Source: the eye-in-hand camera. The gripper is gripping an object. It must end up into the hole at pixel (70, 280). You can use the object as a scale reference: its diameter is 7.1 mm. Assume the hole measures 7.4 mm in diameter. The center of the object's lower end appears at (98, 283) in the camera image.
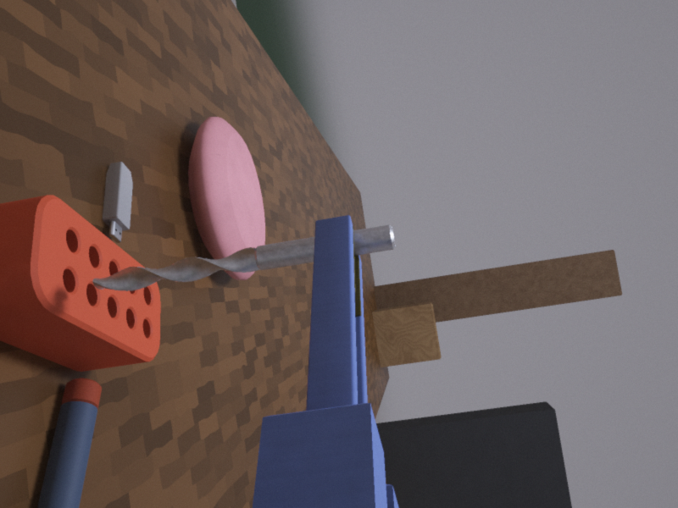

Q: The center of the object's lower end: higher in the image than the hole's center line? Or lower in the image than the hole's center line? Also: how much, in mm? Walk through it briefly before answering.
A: Leading end at (98, 283), hole at (70, 280)
Gap along the axis ≈ 11.2 mm
Pushed straight in, it lands at (63, 289)
Its miss has a component of 8.0 px toward the bottom of the picture
Scale that way ≈ 3.33 px/mm
Offset = 8.0 / 3.33 = 2.4 mm
Answer: lower, 2.4 mm
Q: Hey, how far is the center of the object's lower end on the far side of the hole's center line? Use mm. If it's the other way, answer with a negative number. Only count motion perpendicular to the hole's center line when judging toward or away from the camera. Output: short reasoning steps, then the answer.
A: Leading end at (98, 283), hole at (70, 280)
Gap along the axis ≈ 11.2 mm
Pushed straight in, it lands at (63, 289)
Its miss has a component of 9.1 px to the near side
Scale that way ≈ 1.79 px/mm
Offset = 9.1 / 1.79 = 5.1 mm
Answer: -5.1
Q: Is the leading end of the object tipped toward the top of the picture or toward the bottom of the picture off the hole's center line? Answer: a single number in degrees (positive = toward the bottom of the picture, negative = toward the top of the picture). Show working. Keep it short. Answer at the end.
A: Leading end at (98, 283)
50 mm back along its center line: (263, 257)
If it were straight, that would be at (262, 257)
The difference has a component of 0.4 px toward the bottom of the picture
At about 3.5 px/mm, that's 0.4 / 3.5 = 0.1 mm
Its back end leans asin(0.1 / 50) = 0° that way
Answer: 0
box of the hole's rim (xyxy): [64, 268, 77, 292]
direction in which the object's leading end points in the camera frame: [-0.98, 0.16, 0.10]
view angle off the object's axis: 64°
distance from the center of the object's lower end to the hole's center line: 5.7 mm
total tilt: 1°
